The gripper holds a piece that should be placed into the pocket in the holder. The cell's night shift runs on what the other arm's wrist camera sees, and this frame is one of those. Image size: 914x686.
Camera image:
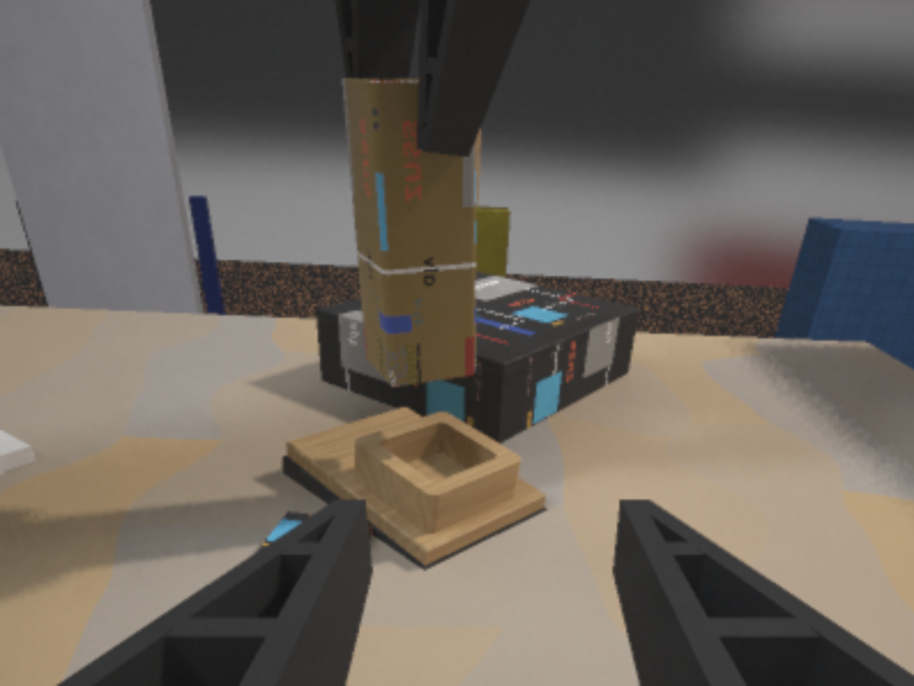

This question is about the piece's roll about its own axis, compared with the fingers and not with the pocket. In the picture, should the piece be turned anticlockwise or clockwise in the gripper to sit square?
anticlockwise

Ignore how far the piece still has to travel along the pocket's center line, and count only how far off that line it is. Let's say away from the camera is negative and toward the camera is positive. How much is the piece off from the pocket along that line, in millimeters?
-9.4 mm

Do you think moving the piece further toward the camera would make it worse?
No

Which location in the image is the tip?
[419, 366]

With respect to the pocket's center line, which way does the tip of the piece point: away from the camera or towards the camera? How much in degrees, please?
Towards, 3°

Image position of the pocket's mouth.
[438, 449]

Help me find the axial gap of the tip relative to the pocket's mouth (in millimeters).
27.0 mm

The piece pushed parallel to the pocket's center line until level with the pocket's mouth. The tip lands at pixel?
[415, 434]

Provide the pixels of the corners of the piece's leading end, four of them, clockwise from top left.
[366, 357], [443, 347], [475, 374], [392, 387]

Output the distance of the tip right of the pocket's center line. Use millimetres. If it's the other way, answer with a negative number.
-9.0

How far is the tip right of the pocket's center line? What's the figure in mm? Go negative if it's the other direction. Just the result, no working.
-9.0

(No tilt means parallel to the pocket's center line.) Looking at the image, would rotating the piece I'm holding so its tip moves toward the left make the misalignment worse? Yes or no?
No

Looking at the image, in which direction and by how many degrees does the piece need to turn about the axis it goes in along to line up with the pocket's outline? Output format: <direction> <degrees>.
counterclockwise 20

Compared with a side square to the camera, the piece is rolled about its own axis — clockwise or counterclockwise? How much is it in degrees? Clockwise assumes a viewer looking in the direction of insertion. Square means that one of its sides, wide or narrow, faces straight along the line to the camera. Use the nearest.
Counterclockwise, 19°
